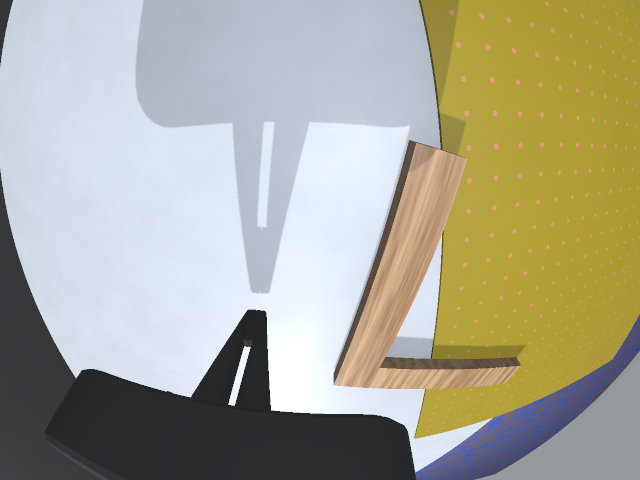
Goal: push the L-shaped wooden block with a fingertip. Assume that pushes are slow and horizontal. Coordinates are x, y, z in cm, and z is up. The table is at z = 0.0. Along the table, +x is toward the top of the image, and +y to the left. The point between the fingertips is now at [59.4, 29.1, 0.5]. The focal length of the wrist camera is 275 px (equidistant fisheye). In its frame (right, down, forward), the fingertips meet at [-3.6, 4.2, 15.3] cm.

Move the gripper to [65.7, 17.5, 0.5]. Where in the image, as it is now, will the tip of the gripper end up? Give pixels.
[476, 214]

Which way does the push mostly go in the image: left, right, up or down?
right

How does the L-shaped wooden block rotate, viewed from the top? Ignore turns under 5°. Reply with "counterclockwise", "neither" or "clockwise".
clockwise
